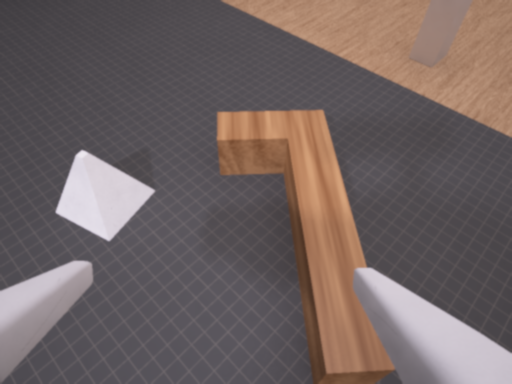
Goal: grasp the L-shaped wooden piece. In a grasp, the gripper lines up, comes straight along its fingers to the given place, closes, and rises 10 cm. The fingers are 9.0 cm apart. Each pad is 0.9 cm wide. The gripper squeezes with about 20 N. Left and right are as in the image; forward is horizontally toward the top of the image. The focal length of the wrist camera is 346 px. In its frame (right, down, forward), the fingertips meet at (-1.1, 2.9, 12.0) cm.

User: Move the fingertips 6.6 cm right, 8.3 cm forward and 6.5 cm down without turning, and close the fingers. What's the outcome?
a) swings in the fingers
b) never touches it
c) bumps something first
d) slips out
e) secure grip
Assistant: e
